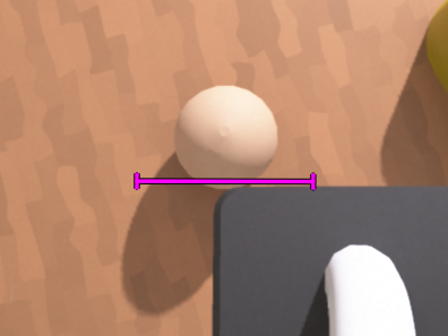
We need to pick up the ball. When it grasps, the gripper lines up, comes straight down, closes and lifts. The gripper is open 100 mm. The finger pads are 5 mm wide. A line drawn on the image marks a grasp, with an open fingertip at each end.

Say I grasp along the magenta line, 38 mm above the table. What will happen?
It slips out as the fingers close.
